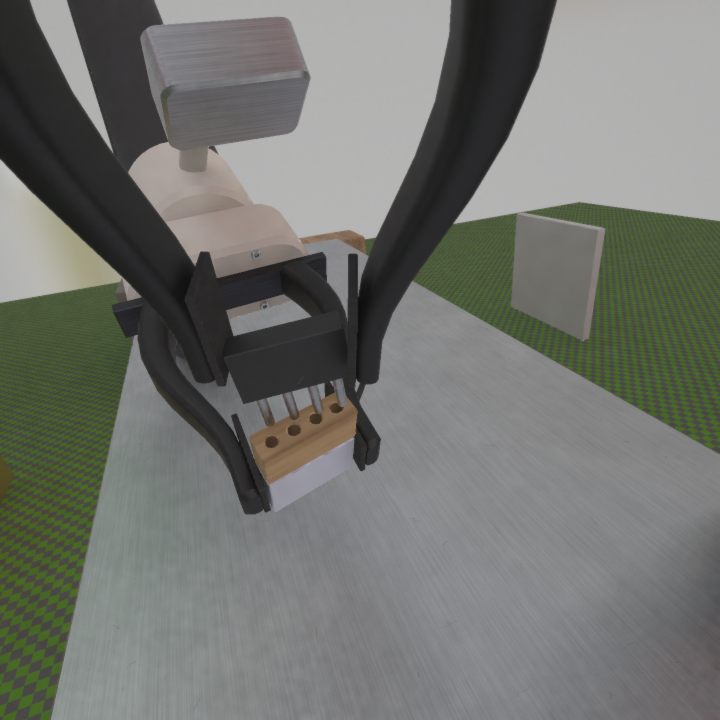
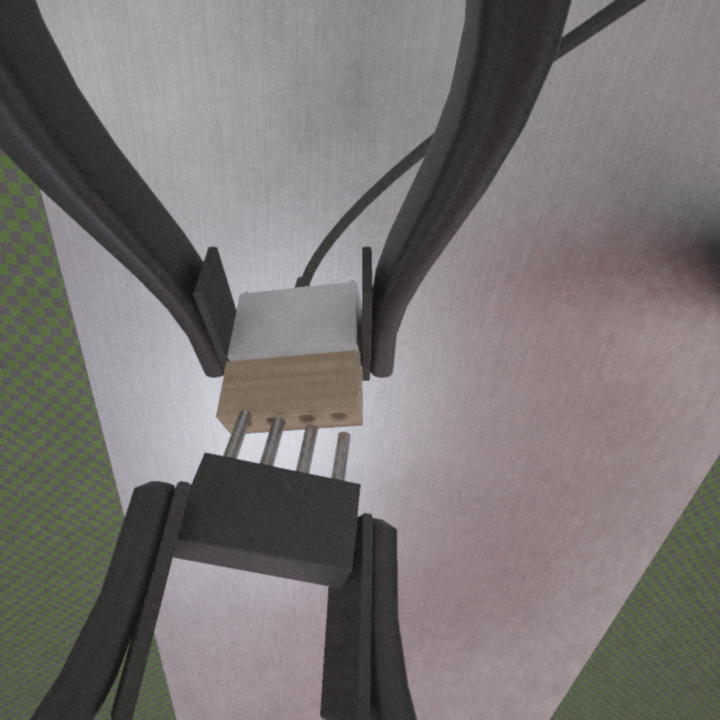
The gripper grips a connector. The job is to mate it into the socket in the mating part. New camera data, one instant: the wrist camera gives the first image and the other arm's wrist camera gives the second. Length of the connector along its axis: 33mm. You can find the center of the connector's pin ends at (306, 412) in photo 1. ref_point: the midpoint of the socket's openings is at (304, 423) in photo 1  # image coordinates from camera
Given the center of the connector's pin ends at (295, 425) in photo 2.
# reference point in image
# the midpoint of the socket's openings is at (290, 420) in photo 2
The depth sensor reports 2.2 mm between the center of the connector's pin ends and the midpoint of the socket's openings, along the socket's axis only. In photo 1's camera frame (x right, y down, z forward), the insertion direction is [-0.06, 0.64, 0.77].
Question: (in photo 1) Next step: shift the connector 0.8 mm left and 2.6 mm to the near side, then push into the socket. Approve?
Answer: No. Swing the connector's back end 9° right and 10° to the near side, pivoting on its leading end. Roll it 20° counterclockwise, as seen from its back end. Then make that move, and guide it straight in.
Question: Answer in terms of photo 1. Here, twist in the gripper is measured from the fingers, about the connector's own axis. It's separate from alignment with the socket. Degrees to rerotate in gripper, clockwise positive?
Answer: +13°
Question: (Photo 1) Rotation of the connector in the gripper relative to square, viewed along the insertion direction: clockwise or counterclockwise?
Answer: Counterclockwise
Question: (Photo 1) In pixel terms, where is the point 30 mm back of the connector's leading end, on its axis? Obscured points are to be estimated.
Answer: (285, 341)
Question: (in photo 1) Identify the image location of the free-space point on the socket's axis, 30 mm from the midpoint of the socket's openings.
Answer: (301, 365)
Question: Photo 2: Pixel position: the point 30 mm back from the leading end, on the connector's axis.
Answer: (264, 547)
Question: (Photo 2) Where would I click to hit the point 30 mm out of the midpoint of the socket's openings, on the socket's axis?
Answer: (279, 550)
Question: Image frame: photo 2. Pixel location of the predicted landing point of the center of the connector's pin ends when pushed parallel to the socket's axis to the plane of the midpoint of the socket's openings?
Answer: (296, 416)
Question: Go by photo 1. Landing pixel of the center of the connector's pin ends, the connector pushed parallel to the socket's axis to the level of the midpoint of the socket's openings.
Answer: (307, 416)
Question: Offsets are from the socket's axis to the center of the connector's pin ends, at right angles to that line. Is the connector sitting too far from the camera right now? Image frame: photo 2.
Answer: No
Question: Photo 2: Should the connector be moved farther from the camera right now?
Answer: Yes
